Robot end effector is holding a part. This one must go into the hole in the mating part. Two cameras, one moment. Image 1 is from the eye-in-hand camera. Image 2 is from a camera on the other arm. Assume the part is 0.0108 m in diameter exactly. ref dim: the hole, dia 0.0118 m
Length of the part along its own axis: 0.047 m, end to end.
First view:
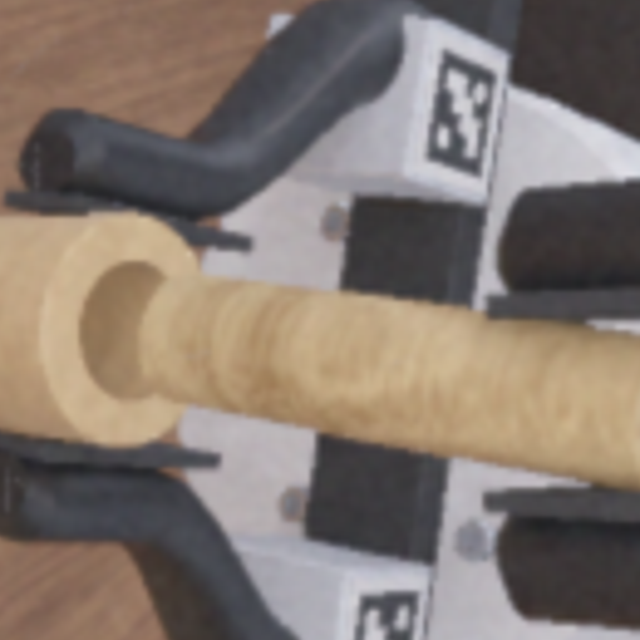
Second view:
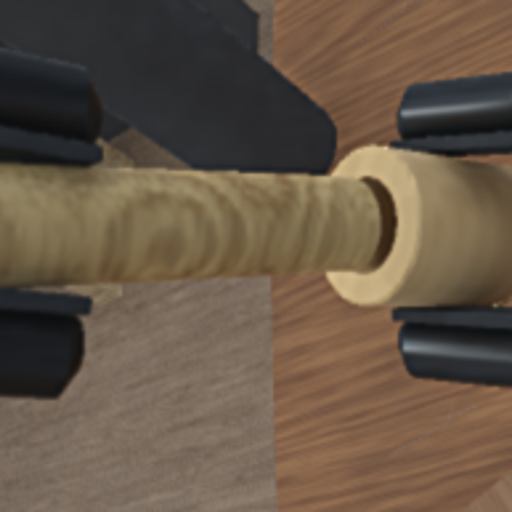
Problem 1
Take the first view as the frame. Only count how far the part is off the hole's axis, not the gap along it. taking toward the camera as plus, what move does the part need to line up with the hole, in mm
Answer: +2 mm

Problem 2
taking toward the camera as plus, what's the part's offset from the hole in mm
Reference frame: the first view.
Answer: -2 mm

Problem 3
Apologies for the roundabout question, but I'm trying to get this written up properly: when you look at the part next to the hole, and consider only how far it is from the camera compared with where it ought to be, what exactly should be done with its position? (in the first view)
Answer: Move it closer to the camera

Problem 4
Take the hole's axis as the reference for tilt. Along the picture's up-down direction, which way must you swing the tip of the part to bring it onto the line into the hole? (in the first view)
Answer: Downward

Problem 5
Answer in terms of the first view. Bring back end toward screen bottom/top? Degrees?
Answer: Toward screen top, 4°

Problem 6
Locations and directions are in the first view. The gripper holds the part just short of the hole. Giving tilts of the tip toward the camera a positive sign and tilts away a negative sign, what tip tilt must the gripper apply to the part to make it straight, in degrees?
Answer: -3°

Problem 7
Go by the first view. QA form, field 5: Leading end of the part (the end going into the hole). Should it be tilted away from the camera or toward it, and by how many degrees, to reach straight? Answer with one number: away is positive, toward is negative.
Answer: 3°
